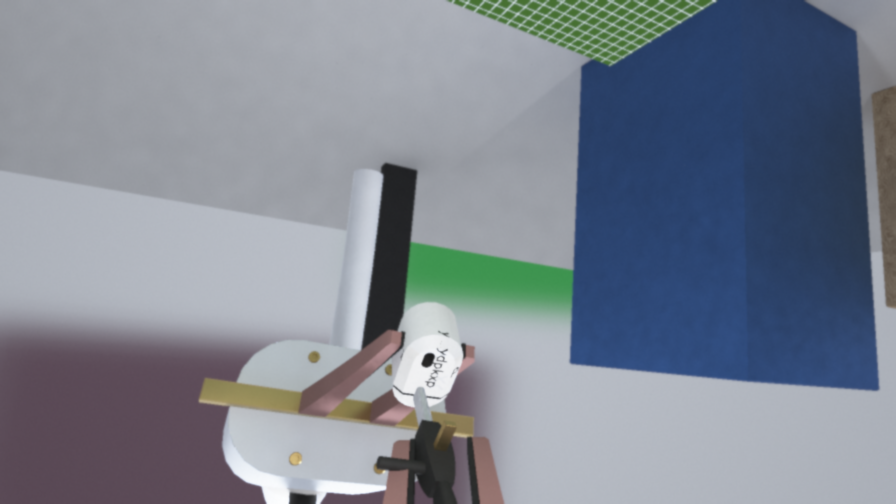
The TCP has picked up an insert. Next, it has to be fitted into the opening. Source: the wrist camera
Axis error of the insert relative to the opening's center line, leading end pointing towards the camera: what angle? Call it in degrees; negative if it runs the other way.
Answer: -7

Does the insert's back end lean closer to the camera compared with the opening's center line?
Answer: Yes

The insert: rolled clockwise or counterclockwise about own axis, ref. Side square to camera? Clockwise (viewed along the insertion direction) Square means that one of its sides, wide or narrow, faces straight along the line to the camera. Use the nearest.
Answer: Clockwise

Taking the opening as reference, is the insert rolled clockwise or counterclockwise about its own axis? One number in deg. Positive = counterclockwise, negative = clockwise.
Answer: -5

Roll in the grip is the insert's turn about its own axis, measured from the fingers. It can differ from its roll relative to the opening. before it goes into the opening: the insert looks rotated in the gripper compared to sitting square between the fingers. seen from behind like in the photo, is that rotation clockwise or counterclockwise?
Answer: clockwise

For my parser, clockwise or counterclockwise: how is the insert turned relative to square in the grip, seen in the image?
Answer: clockwise

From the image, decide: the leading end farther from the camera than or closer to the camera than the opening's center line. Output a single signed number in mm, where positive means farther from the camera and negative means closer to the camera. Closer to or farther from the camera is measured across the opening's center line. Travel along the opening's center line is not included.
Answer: -1.3

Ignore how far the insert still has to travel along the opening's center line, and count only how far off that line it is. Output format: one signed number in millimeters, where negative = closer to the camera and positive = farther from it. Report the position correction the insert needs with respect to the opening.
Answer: 1.3

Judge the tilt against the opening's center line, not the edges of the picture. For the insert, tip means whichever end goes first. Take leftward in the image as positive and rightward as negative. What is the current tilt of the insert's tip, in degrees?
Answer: 5°

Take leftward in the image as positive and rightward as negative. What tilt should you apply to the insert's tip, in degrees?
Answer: -5°

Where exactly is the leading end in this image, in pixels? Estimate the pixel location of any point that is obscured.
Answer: (418, 393)

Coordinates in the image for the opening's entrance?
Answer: (428, 360)

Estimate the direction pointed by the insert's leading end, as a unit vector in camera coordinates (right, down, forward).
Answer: [-0.20, -0.40, 0.90]

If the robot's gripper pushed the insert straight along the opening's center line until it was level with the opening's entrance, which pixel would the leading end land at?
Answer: (415, 358)

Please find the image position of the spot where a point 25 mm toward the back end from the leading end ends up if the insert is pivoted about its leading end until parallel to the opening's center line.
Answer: (428, 492)
